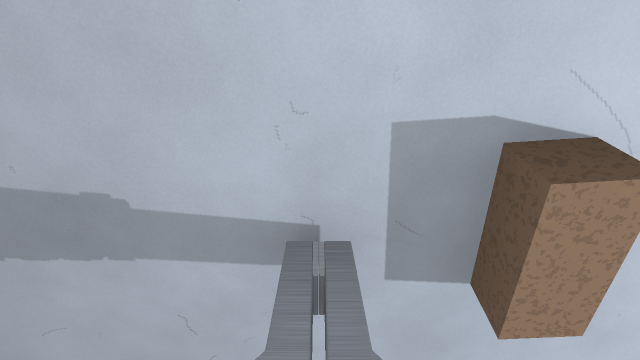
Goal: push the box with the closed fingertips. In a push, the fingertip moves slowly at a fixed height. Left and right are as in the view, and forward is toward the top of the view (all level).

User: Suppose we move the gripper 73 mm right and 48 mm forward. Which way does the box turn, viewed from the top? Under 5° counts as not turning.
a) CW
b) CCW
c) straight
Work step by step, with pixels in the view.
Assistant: The push goes from (318, 261) to (562, 143).
In the view, it goes mostly right.
The center of mass is at (544, 243). Projected to the push's height, it's at (535, 233).
The push's line passes above the center of mass.
Pushing right, above the center of mass, turns it clockwise.
Answer: a
